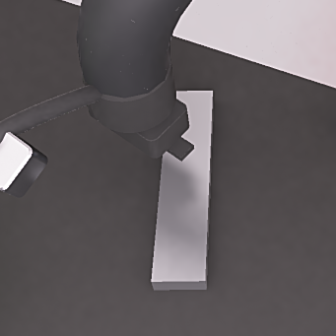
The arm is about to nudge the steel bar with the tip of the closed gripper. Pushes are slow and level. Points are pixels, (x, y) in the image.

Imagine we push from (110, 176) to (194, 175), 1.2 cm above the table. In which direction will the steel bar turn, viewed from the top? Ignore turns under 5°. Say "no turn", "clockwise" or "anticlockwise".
clockwise
